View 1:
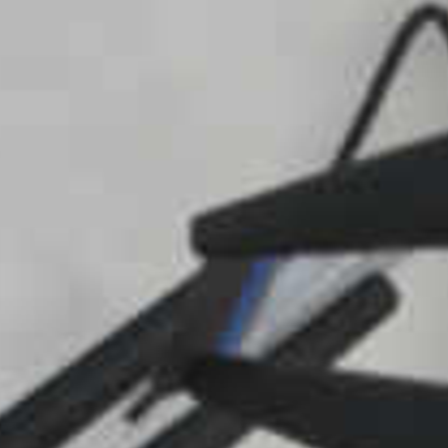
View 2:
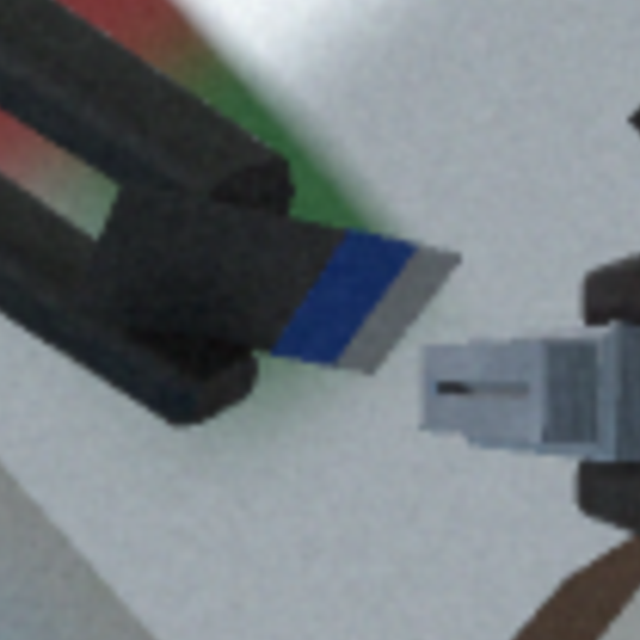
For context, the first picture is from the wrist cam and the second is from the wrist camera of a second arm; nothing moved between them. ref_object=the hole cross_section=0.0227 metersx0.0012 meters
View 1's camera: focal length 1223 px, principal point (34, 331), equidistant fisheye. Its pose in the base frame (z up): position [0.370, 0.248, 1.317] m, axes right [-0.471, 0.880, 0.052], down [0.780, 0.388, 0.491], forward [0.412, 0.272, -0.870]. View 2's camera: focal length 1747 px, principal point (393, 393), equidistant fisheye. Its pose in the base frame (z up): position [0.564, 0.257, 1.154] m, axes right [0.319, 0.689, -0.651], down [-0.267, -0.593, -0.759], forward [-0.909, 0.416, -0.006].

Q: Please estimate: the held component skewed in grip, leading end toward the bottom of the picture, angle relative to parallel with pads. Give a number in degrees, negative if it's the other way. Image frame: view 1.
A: -7

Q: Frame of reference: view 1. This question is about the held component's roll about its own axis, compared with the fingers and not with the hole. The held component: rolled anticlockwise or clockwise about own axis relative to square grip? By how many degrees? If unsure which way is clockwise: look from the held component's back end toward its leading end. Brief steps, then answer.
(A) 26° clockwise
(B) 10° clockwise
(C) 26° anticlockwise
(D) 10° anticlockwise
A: Across its leading end, its midline runs from (230, 372) to (285, 248)
Square in the fingers, that would run from (258, 381) to (256, 241)
So it's rolled about 26° clockwise
=> A

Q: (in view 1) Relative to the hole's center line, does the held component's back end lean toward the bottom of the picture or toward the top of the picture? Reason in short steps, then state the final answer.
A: Leading end at (257, 311)
20 mm back along its center line: (200, 327)
If it were straight, that would be at (185, 311)
The difference has a component of 15.4 px toward the bottom of the picture
At about 7.23 px/mm, that's 15.4 / 7.23 = 2.1 mm
Its back end leans asin(2.1 / 20) = 6° that way, so its leading end points toward the top of the picture
=> Down

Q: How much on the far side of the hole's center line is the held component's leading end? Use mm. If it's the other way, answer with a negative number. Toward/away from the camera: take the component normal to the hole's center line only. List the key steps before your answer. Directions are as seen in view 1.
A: View 1: leading end at (257, 311), hole at (276, 267)
View 2: leading end at (415, 317), hole at (477, 389)
Let g be the gap along the axis, d the offset away from view 1's camera, and s the offset downward in view 1
s ≈ 7.0 mm
In view 1 it looks 2.4 mm out along the axis: 0.49 g + 0.87 d - 0.03 s = 2.4
In view 2 it looks 5.6 mm out along the axis: 0.93 g - 0.29 d - 0.23 s = 5.6
Solving: g = 7.4 mm, d = -1.2 mm
=> -1.2

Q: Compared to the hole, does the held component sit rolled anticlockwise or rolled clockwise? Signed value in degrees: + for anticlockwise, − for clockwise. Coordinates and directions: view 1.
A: 26

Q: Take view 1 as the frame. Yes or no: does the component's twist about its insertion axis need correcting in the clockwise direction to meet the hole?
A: Yes

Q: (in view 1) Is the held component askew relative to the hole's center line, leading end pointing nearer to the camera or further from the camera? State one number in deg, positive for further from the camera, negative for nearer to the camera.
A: 7

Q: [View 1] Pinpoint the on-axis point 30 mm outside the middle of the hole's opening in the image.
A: (170, 260)

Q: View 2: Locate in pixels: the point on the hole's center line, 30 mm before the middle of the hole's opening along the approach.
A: (151, 381)

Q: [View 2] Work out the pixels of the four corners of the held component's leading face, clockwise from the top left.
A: (461, 255), (461, 261), (374, 373), (374, 368)

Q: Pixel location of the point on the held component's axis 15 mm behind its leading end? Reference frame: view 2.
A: (250, 284)

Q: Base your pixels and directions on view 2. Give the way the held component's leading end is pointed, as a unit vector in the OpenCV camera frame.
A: [0.94, 0.18, 0.29]

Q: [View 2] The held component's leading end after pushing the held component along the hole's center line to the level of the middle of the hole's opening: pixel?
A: (492, 320)

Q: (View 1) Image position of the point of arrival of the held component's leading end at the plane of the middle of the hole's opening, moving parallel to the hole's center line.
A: (280, 311)

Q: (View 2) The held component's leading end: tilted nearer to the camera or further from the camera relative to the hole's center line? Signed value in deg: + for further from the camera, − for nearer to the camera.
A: -2
